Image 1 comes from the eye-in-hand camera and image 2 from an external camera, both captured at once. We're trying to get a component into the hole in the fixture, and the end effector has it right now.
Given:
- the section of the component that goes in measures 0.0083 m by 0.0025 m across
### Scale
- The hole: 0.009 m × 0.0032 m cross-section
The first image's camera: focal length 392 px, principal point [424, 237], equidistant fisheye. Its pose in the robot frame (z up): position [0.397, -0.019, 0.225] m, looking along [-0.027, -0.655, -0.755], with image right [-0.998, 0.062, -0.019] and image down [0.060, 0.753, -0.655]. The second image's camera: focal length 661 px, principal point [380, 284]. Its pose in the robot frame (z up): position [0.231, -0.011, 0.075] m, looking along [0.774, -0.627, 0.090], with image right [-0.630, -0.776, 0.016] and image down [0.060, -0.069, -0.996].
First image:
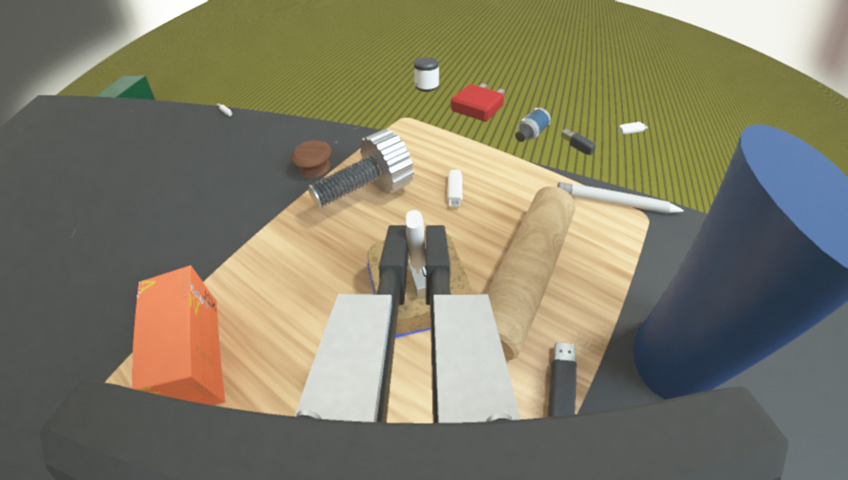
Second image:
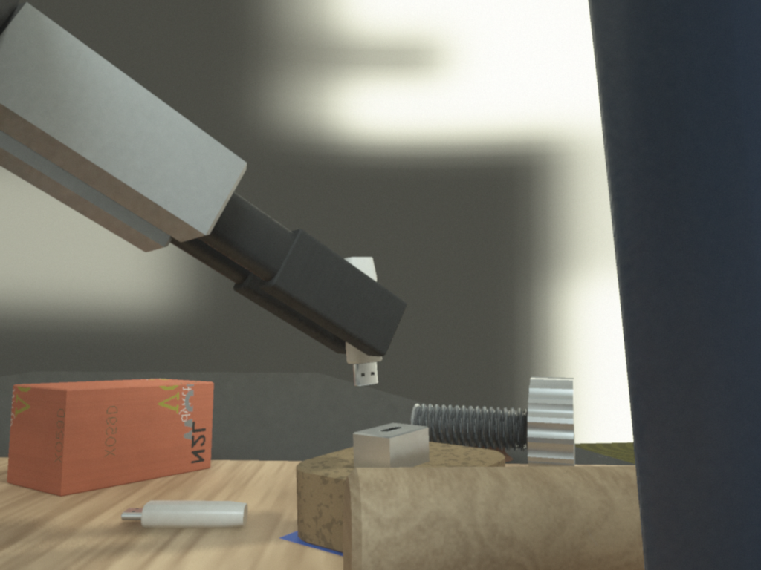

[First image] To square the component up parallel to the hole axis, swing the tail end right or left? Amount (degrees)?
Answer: Right, 3 deg

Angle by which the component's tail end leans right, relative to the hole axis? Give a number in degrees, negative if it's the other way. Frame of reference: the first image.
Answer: -3

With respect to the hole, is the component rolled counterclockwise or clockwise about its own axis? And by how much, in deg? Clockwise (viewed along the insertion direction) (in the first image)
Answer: Clockwise, 16 deg

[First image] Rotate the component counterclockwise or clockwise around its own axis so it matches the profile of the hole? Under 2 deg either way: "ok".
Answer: Counterclockwise

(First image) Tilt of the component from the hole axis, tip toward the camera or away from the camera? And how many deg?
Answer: Away, 1 deg

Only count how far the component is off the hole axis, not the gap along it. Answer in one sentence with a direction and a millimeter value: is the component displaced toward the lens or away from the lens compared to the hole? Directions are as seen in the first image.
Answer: It is displaced 7 mm toward the lens.

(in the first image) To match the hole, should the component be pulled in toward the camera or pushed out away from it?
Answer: Pushed out
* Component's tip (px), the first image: [418, 267]
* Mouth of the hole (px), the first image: [424, 270]
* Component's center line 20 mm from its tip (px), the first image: [416, 245]
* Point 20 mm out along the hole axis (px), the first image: [424, 250]
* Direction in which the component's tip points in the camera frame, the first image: [0.04, 0.59, 0.81]
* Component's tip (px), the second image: [366, 384]
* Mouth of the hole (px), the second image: [391, 429]
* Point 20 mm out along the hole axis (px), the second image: [389, 365]
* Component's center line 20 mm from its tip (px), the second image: [361, 320]
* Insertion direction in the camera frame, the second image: [0.03, 1.00, -0.04]
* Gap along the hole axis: 14 mm
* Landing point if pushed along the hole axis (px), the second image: [367, 430]
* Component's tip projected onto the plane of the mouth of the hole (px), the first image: [419, 281]

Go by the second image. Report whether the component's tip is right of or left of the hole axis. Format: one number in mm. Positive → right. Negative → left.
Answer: -7

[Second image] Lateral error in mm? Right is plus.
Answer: -7 mm
